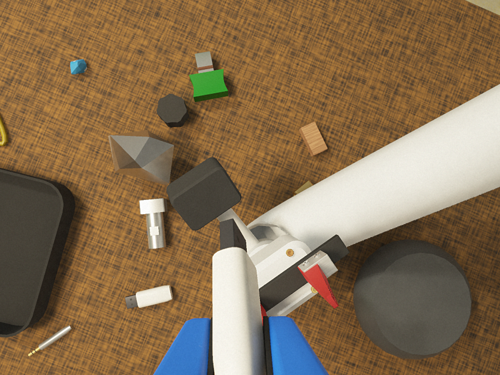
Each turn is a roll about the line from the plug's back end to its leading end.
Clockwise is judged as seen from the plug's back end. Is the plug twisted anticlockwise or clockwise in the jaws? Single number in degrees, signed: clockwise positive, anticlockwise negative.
-20

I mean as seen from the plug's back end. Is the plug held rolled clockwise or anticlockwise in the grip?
anticlockwise

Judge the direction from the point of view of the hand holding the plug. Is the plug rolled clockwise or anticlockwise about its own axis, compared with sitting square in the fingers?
anticlockwise
